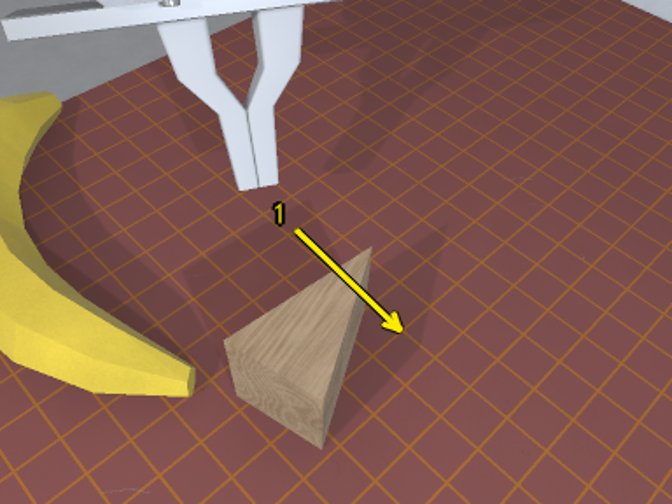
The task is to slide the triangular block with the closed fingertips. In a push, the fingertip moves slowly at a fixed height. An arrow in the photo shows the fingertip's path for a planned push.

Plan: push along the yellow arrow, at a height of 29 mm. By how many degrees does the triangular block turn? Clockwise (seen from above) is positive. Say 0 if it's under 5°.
53
